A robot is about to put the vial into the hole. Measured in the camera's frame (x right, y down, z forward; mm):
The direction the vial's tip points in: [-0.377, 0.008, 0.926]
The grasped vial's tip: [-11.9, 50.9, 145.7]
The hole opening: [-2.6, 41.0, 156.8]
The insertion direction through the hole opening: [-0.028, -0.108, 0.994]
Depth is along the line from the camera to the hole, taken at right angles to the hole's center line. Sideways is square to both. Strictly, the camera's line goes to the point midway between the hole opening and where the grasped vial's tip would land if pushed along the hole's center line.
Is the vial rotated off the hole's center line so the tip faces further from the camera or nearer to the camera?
further
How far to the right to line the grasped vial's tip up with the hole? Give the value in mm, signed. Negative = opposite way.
9.2
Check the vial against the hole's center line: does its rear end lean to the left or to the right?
right
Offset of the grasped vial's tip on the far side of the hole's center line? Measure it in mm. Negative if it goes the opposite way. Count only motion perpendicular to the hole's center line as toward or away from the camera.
9.1
